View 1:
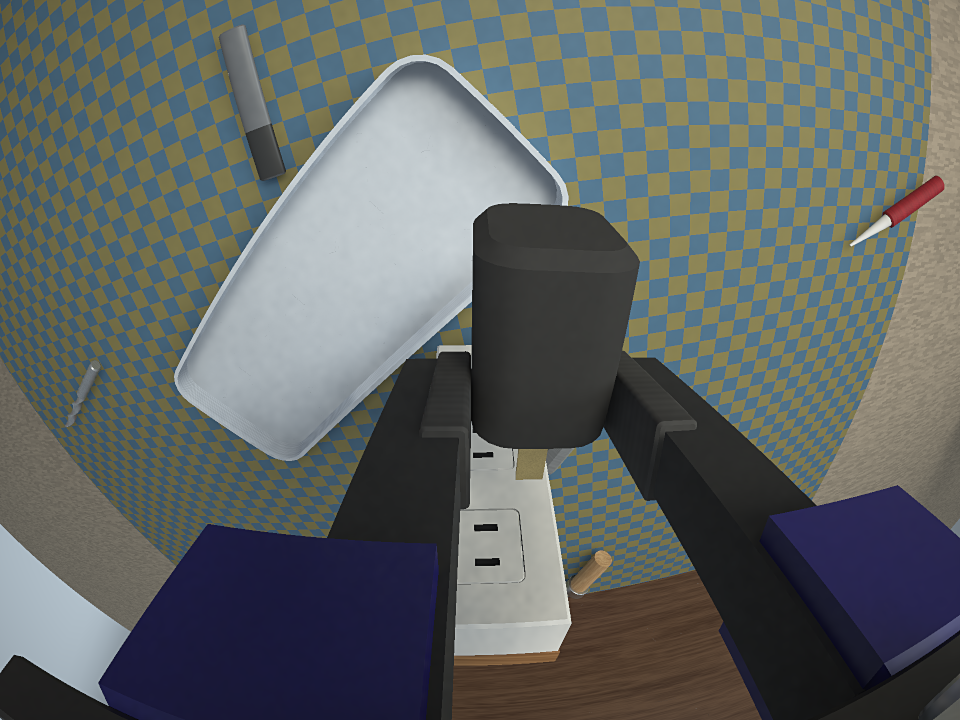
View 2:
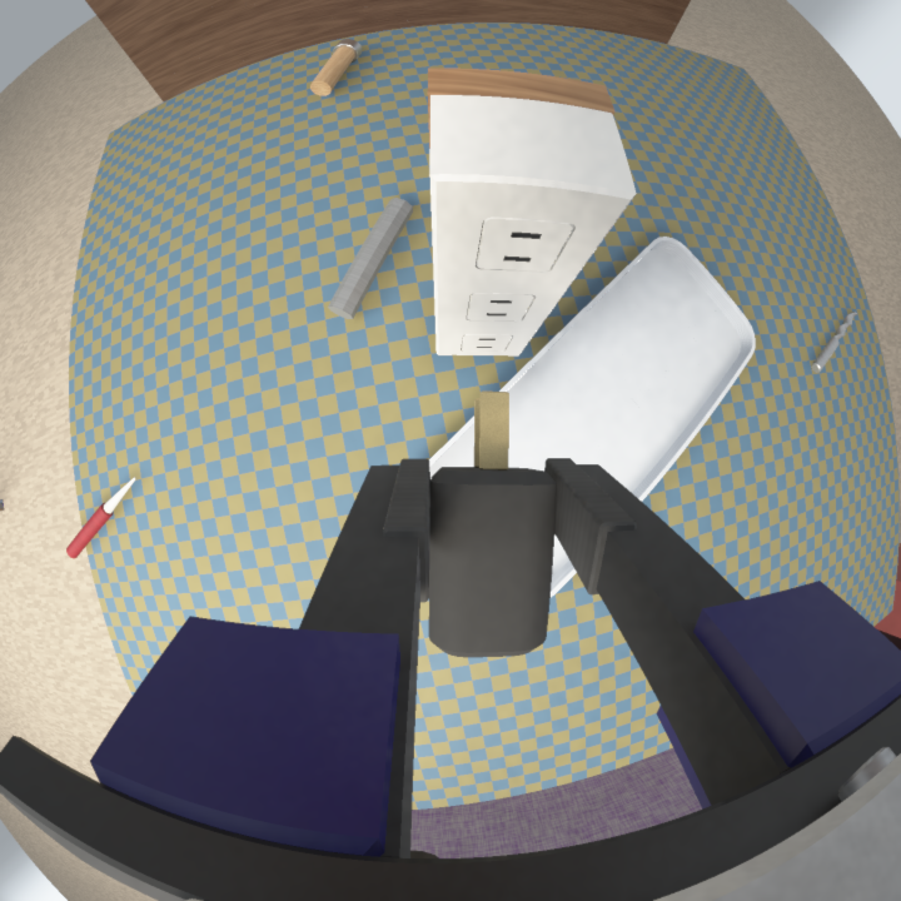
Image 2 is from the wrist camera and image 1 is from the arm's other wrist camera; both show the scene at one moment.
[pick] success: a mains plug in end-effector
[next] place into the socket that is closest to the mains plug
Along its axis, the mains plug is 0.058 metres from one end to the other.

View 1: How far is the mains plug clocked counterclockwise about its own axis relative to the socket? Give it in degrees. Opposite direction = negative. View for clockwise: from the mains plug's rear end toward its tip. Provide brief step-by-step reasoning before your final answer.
Across its tip, its midline runs from [513, 458] to [539, 458]
Matched to the socket, that would run from [513, 459] to [539, 458]
So it's rolled about 1° clockwise
Final answer: -1
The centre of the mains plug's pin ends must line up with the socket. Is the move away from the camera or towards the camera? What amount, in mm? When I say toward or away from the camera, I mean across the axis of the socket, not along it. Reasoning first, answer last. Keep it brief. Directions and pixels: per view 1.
View 1: tip at [526, 458], socket at [486, 544]
View 2: tip at [490, 395], socket at [521, 247]
Let g be the gap along the axis, d the offset away from view 1's camera, and s the offset to the right in view 1
s ≈ 9.2 mm
In view 1 it looks 21.1 mm out along the axis: 0.51 g + 0.86 d - 0.05 s = 21.1
In view 2 it looks 33.5 mm out along the axis: 0.87 g + 0.47 d - 0.17 s = 33.5
Solving: g = 39.4 mm, d = 1.7 mm
Final answer: Towards, 1.7 mm
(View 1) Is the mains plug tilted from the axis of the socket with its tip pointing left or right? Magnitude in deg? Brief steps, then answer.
Tip at [526, 458]
50 mm back along its center line: [548, 265]
If it were straight, that would be at [543, 268]
The difference has a component of 4.9 px right
At about 5.53 px/mm, that's 4.9 / 5.53 = 0.9 mm
Its rear end leans asin(0.9 / 50) = 1° that way, so its tip points left
Final answer: Left, 1 degree
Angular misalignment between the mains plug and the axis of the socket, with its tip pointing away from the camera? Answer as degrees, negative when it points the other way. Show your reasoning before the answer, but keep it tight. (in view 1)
If it were straight, the mains plug would be seen about 42° from end-on
It's seen about 44° from end-on
Its rear end leans 44 - 42 = 2° away from the camera, so its tip points towards the camera
Final answer: -2
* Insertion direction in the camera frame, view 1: [0.00, 0.81, 0.58]
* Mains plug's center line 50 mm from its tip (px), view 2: [485, 602]
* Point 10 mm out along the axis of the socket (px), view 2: [524, 281]
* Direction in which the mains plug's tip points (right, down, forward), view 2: [0.02, -1.00, -0.03]
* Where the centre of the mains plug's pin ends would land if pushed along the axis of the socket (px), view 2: [485, 247]
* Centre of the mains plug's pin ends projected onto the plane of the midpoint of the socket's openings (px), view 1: [516, 541]
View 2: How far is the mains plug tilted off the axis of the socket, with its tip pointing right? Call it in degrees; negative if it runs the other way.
1
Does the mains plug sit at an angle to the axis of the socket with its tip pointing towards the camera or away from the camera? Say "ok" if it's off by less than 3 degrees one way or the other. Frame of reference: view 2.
ok
